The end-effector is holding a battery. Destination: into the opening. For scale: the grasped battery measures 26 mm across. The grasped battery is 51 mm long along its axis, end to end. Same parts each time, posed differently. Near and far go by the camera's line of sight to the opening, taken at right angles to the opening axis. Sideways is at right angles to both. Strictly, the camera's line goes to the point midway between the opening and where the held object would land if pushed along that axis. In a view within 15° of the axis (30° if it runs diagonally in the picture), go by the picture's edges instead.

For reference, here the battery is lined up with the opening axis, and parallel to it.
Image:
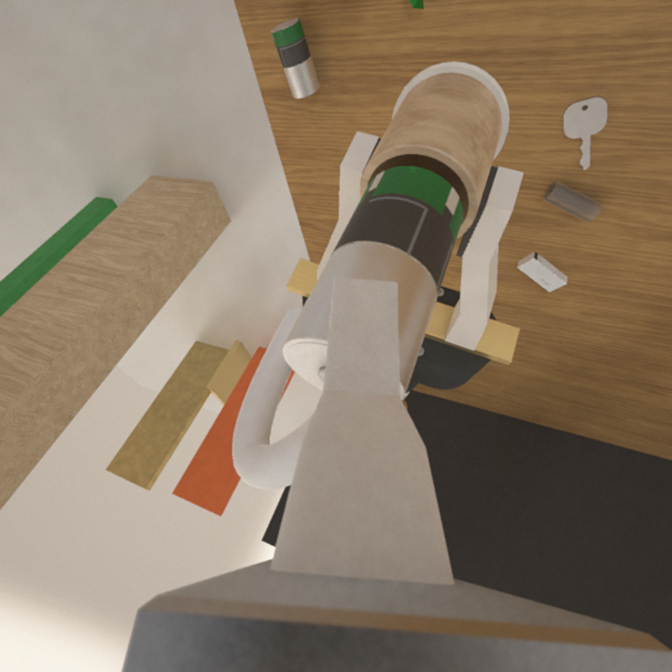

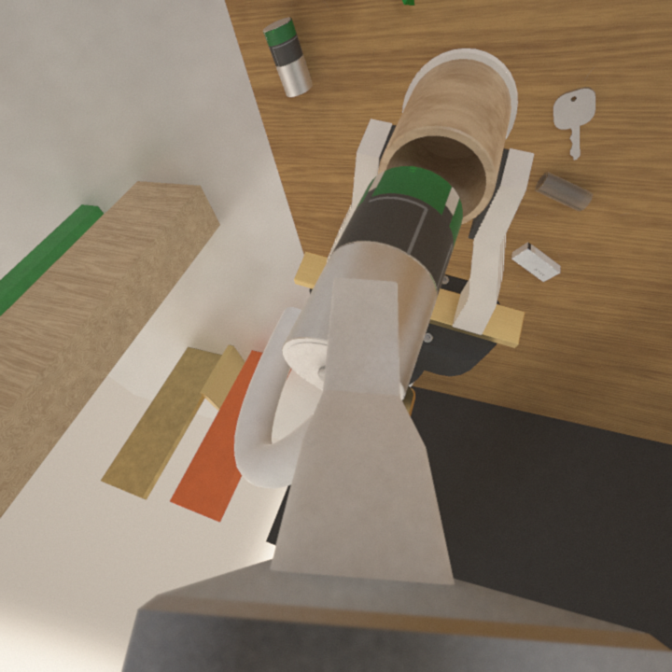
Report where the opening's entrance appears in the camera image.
(433, 184)

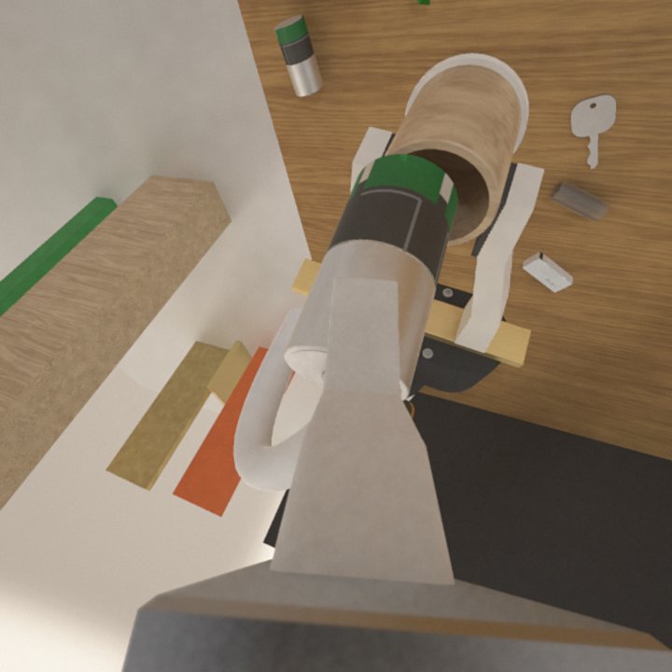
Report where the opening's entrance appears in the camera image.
(432, 200)

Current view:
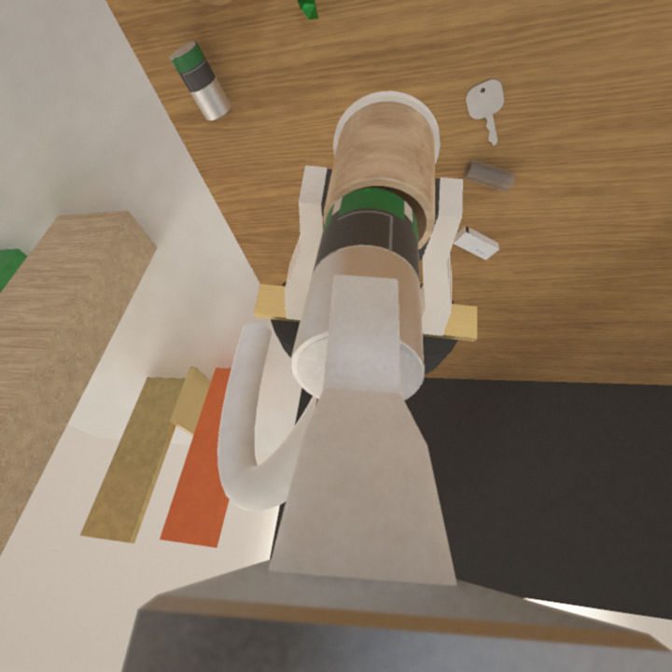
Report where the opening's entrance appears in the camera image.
(377, 225)

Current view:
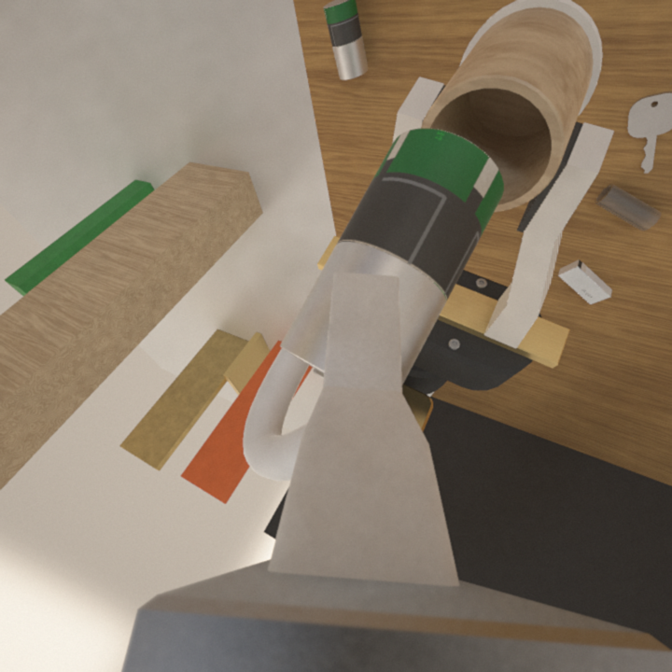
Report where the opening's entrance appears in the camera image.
(483, 154)

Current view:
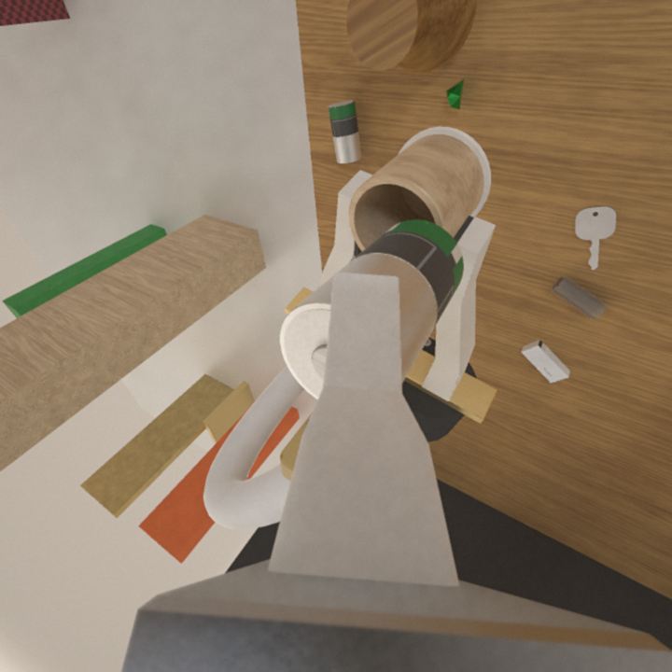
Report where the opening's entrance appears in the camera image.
(393, 229)

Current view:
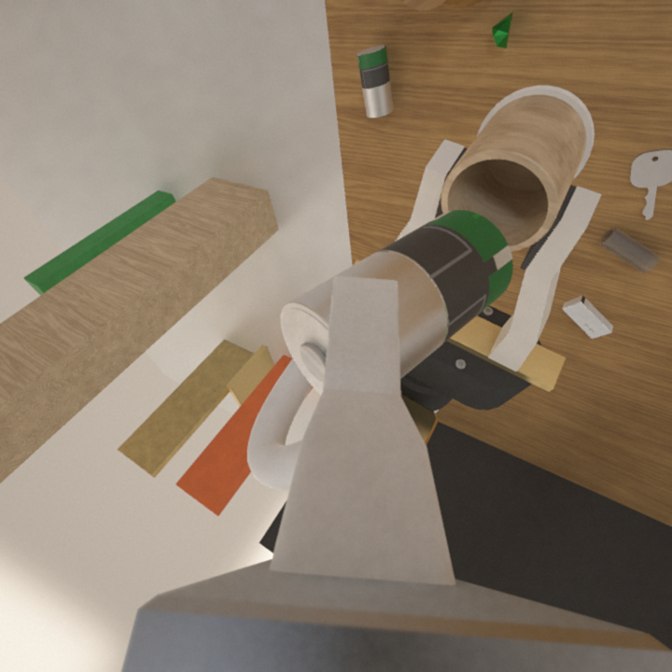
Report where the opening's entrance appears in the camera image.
(494, 207)

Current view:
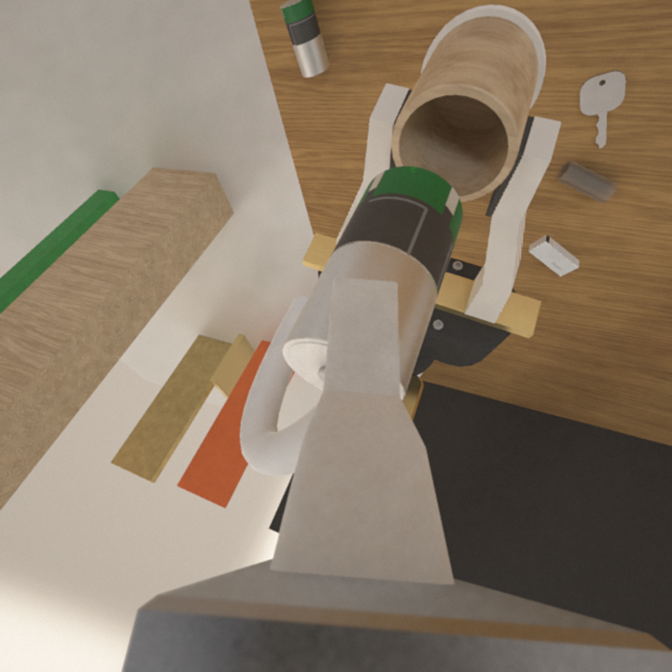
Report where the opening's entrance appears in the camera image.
(450, 151)
